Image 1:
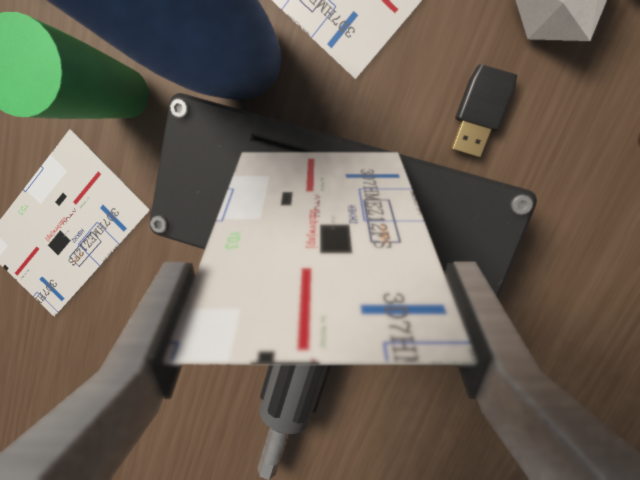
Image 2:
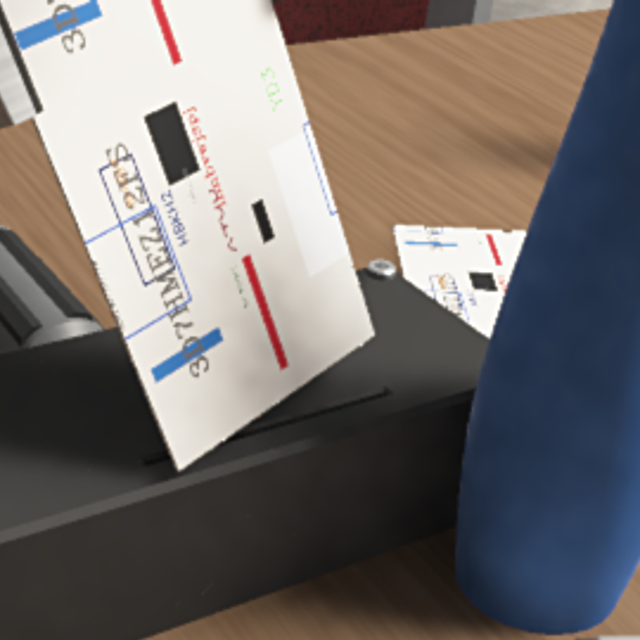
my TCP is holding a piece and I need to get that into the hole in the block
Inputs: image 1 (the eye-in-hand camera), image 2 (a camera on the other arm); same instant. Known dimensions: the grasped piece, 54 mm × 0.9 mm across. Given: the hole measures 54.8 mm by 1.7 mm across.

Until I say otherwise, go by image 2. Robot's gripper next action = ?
Tilt the piece's back end 23° right and 11° towards the camera, pivoting on its tip. Roll it 14° clockwise, as seen from its back end. Shift the piece 1.4 mm left and 0.5 mm away from the camera. Then push it straight in.
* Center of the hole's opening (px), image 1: (323, 157)
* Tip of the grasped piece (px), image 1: (320, 153)
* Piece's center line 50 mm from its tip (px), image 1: (320, 239)
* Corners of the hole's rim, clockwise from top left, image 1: (254, 135), (395, 175), (394, 180), (253, 140)
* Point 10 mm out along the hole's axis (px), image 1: (319, 157)
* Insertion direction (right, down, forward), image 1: [0.13, -0.21, 0.97]
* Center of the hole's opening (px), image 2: (271, 424)
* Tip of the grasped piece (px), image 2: (281, 399)
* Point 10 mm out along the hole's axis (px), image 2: (275, 379)
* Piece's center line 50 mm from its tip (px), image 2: (187, 137)
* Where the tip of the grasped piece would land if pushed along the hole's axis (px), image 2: (278, 426)
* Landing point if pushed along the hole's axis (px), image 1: (322, 153)
